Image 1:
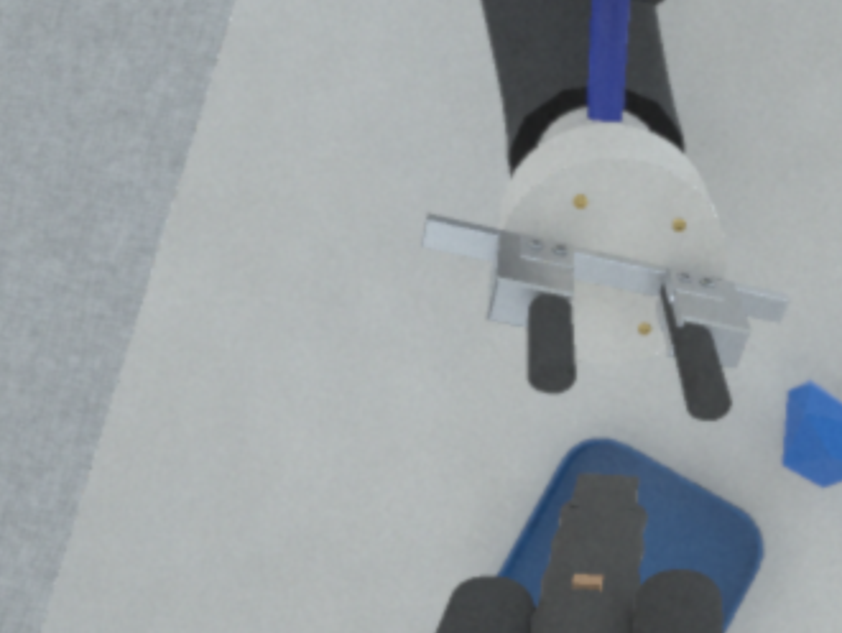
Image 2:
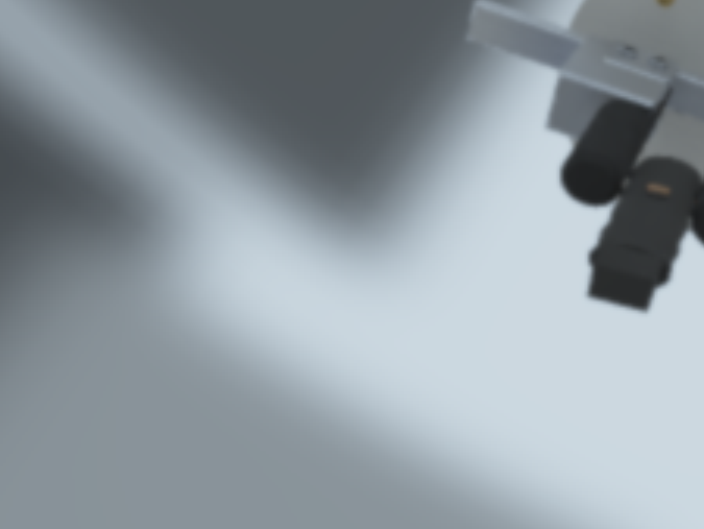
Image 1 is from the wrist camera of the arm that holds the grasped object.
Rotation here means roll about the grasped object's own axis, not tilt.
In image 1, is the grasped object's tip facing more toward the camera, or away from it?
Away
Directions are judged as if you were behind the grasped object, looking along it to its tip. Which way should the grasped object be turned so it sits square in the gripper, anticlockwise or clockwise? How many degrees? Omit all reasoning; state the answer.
6° anticlockwise
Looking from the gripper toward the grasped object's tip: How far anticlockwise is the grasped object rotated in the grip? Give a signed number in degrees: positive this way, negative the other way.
-6
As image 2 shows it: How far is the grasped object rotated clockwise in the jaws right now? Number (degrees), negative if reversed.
-6
